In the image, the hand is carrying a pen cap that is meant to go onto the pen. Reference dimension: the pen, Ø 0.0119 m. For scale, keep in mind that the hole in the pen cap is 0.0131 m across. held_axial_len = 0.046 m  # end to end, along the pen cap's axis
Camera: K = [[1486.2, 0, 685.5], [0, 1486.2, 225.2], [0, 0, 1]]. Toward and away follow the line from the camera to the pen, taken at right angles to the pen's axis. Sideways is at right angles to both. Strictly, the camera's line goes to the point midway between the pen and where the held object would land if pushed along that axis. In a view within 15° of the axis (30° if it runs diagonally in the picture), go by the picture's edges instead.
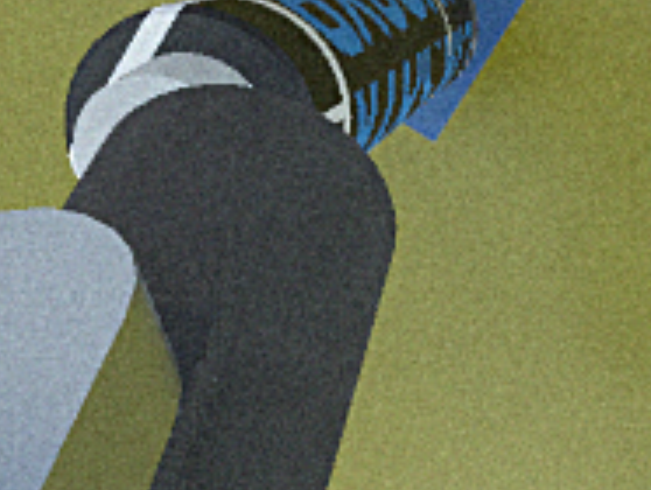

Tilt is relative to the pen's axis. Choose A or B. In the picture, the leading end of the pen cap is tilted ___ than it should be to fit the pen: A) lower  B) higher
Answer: B
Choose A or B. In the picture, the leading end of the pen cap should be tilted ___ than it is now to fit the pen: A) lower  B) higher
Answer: A
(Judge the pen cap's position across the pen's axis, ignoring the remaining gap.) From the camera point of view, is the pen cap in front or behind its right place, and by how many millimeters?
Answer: In front, 11.0 mm
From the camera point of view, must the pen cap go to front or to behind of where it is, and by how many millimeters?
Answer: To behind, 11.0 mm
